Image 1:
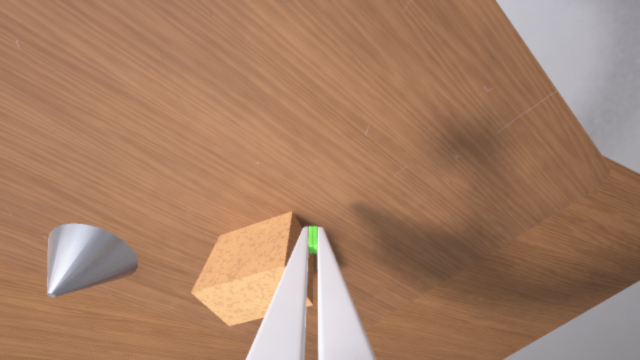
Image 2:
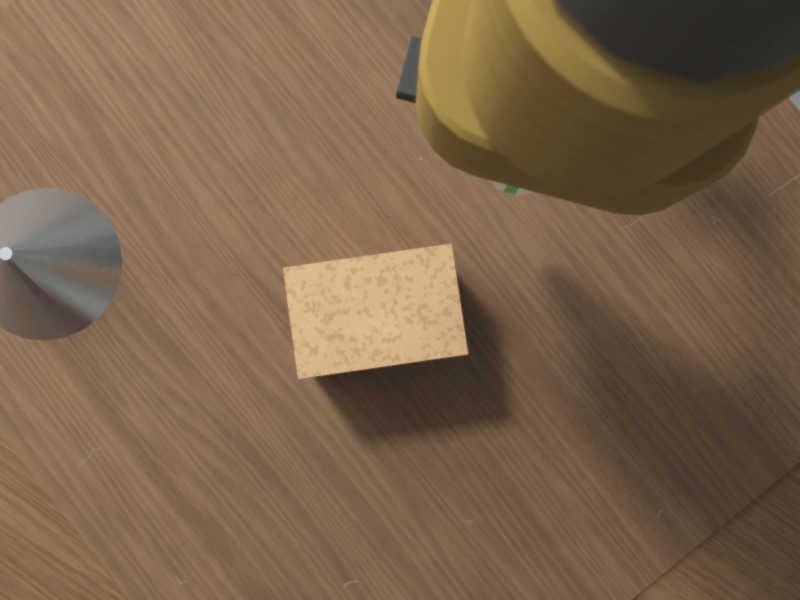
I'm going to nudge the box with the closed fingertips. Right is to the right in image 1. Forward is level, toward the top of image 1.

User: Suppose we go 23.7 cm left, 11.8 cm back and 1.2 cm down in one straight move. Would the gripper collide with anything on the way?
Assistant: No
